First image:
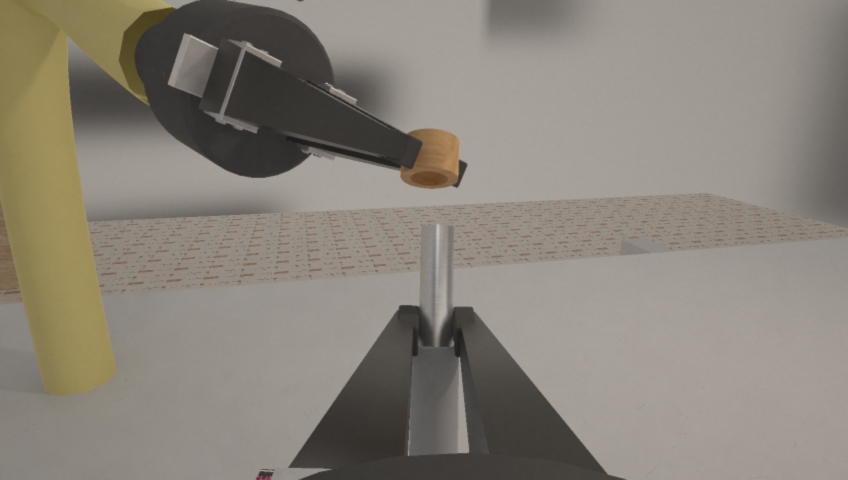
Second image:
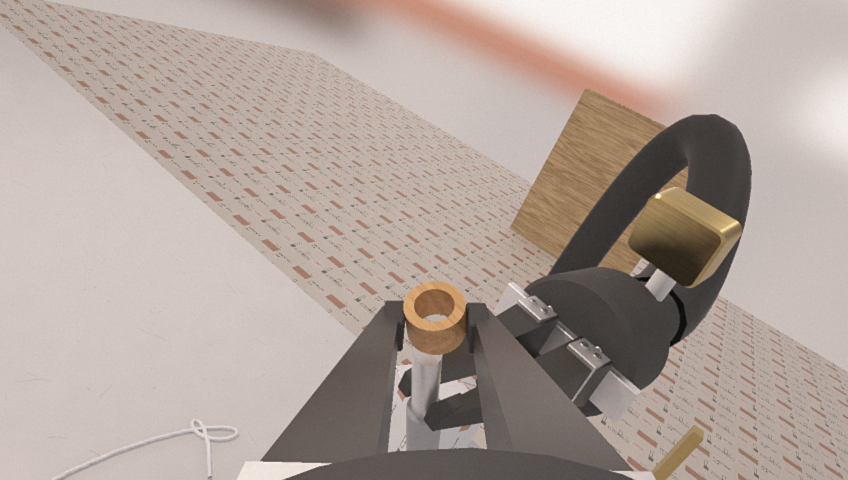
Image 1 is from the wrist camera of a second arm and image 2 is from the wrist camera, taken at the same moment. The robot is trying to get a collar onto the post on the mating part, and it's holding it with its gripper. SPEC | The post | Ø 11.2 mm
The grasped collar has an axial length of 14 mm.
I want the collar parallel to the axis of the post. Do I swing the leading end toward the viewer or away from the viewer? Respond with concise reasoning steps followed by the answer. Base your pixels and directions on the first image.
Leading end at (429, 178)
10 mm back along its center line: (430, 151)
If it were straight, that would be at (429, 150)
The difference has a component of 0.9 px away from the viewer
At about 0.97 px/mm, that's 0.9 / 0.97 = 0.9 mm
Its rear end leans asin(0.9 / 10) = 5° that way, so its leading end points toward the viewer
Answer: away
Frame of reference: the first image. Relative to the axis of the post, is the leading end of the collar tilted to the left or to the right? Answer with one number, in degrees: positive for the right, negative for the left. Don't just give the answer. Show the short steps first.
Leading end at (429, 178)
10 mm back along its center line: (430, 151)
If it were straight, that would be at (429, 150)
The difference has a component of 0.7 px to the right
At about 2.9 px/mm, that's 0.7 / 2.9 = 0.2 mm
Its rear end leans asin(0.2 / 10) = 1° that way, so its leading end points to the left
Answer: -1
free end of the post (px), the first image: (437, 227)
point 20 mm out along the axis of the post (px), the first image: (438, 170)
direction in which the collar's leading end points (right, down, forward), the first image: [-0.05, 0.97, -0.25]
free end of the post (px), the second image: (427, 352)
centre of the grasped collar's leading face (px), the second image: (436, 330)
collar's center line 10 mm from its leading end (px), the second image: (434, 312)
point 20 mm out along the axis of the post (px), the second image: (429, 318)
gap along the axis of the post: 16.6 mm
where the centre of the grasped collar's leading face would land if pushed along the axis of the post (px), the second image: (434, 358)
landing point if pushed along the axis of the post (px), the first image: (428, 226)
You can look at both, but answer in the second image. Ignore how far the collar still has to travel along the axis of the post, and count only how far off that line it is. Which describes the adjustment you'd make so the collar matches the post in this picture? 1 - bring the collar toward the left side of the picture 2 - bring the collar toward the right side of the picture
1
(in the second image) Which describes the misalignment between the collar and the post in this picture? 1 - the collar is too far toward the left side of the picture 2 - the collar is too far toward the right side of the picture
2
